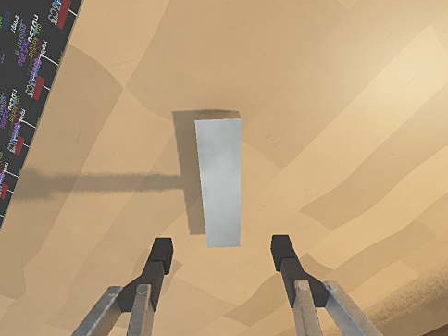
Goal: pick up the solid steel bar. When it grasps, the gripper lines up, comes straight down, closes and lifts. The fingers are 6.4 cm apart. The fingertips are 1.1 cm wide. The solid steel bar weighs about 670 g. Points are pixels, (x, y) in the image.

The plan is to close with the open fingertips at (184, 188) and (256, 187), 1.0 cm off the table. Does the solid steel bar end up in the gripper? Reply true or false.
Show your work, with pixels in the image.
Way in: clear.
The fingers overlap it by 1.0 cm from their tips.
Width at the pads: 3.2 cm
Once gripped, the pads press on it head-on.
Weight: about 670 g
Center of mass: (221, 187), 0.1 cm horizontally from the middle of where it's gripped
The pads can hold that.
Answer: true
